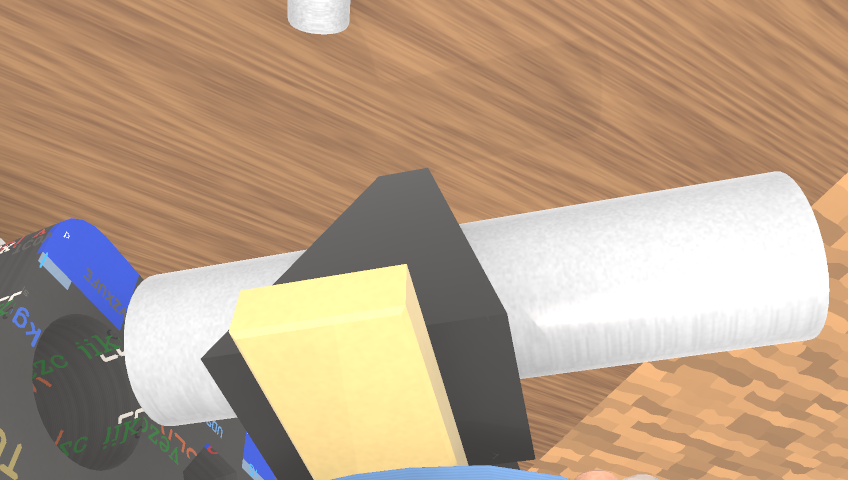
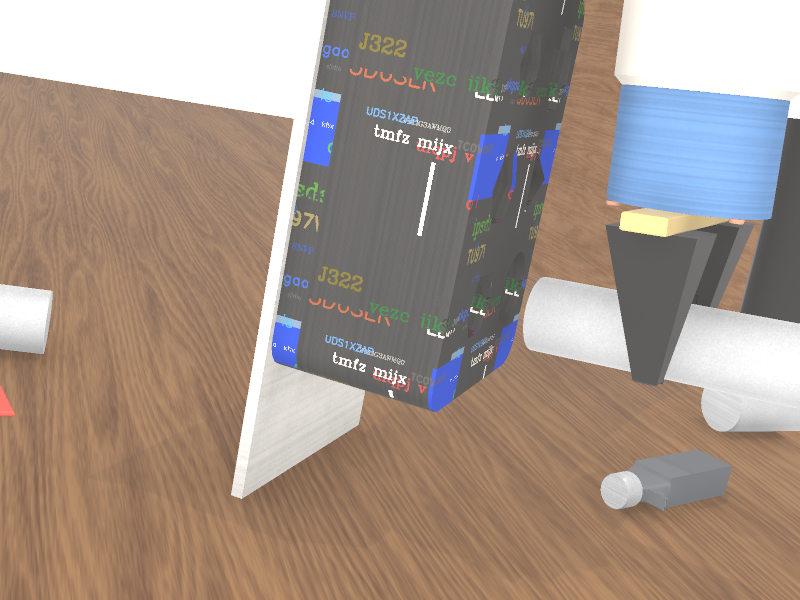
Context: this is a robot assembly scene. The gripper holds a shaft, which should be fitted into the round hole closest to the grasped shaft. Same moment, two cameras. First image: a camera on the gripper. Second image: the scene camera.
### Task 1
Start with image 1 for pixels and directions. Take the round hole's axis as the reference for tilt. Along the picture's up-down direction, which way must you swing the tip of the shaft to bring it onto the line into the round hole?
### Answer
Downward
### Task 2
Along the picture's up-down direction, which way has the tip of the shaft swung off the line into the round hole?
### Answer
Upward
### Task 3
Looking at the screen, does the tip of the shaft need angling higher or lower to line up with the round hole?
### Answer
Lower
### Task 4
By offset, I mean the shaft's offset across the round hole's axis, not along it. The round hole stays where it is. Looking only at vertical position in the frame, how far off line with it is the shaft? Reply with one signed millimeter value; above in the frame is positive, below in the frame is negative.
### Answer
+2.6 mm
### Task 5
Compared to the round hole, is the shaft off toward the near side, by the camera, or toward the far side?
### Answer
Toward the far side, 6.2 mm.
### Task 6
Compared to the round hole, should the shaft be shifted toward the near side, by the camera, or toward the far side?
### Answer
Toward the near side, 6.2 mm.
